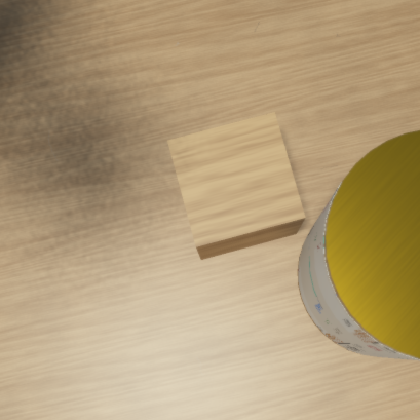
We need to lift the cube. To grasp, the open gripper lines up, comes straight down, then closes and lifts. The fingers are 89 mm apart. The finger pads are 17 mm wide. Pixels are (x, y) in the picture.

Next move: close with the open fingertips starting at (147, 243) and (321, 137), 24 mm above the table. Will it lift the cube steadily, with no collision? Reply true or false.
true
